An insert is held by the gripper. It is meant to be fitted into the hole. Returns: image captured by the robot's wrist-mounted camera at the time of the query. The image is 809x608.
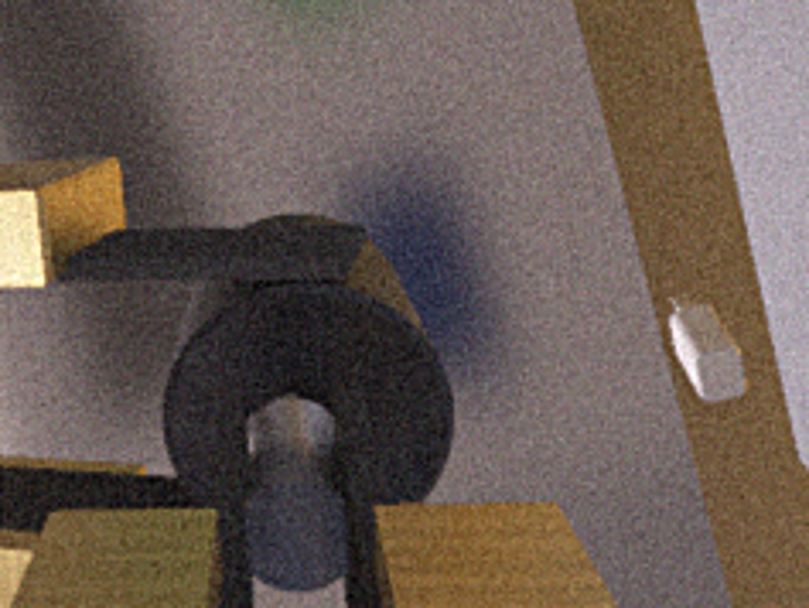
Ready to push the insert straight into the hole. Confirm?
Yes. It's lined up and straight, so push it straight in.
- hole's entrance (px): (289, 405)
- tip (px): (289, 406)
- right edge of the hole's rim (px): (307, 405)
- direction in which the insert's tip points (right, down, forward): [0.12, -0.26, 0.96]
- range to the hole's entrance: 14.2 cm
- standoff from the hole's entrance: 0.0002 m
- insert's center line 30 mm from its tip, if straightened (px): (295, 506)
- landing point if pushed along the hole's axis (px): (289, 406)
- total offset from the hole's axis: 0.0001 m
